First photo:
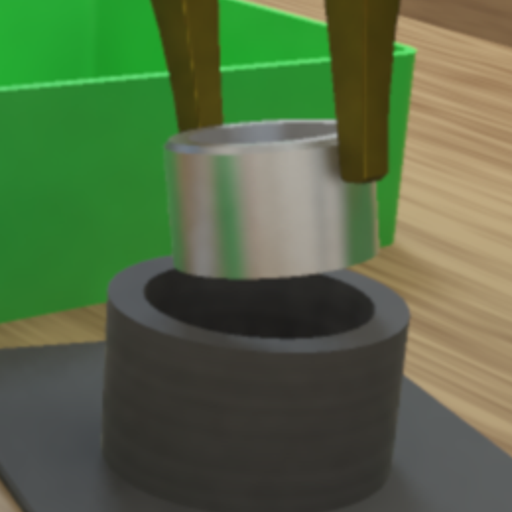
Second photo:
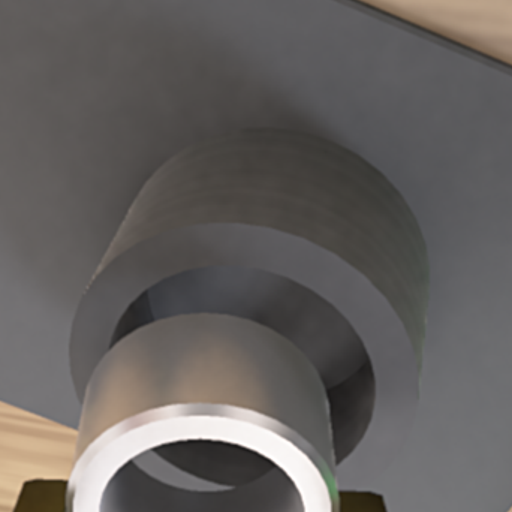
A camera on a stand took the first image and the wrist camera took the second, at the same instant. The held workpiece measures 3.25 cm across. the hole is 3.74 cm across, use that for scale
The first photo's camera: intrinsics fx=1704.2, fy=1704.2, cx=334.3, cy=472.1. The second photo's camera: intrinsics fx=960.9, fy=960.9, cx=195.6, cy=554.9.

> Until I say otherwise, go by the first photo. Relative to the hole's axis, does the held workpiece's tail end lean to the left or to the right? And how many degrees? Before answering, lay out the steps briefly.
Leading end at (276,256)
10 mm back along its center line: (272,193)
If it were straight, that would be at (281,194)
The difference has a component of 9.9 px to the left
At about 6.44 px/mm, that's 9.9 / 6.44 = 1.5 mm
Its tail end leans asin(1.5 / 10) = 9° that way, so its leading end points to the right
Answer: left, 9°

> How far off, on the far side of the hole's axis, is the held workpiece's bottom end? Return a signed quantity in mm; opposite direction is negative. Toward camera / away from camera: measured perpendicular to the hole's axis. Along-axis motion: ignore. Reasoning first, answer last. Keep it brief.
The first photo: leading end at (276,256), hole at (259,298)
The second photo: leading end at (205,421), hole at (238,388)
Let g be the gap along the axis, d the offset away from the first photo's camera, and s the offset to the right in the first photo
s ≈ 2.1 mm
In the first photo it looks 6.8 mm out along the axis: 0.95 g + 0.32 d = 6.8
In the second photo it looks -2.9 mm across the axis (right is positive): 0.86 d - 0.51 s = -2.9
Solving: g = 7.9 mm, d = -2.1 mm
Answer: -2.1

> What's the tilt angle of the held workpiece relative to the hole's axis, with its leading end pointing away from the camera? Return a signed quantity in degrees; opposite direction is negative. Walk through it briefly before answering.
Leading end at (276,256)
10 mm back along its center line: (272,193)
If it were straight, that would be at (281,194)
The difference has a component of 1.8 px further from the camera
At about 1.7 px/mm, that's 1.8 / 1.7 = 1.1 mm
Its tail end leans asin(1.1 / 10) = 6° that way, so its leading end points nearer to the camera
Answer: -6

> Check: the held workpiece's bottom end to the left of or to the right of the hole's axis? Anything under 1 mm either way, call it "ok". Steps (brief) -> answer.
Leading end at (276,256), hole at (259,298)
Gap along the axis ≈ 7.9 mm
Pushed straight in, it lands at (272,303)
Its miss has a component of 12.9 px to the right
Scale that way ≈ 6.26 px/mm
Offset = 12.9 / 6.26 = 2.1 mm
Answer: right
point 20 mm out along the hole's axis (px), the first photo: (270,176)
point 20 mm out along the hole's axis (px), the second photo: (208,485)
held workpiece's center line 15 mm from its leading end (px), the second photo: (202,496)
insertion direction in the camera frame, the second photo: [0.21, -0.72, 0.66]
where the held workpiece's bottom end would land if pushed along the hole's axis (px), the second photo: (217,385)
